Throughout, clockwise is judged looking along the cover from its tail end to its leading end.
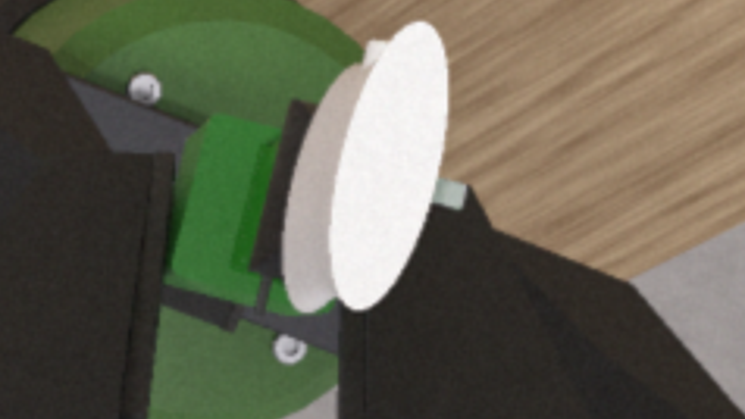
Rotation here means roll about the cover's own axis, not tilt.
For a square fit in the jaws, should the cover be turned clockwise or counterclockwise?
Counterclockwise
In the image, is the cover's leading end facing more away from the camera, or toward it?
Away
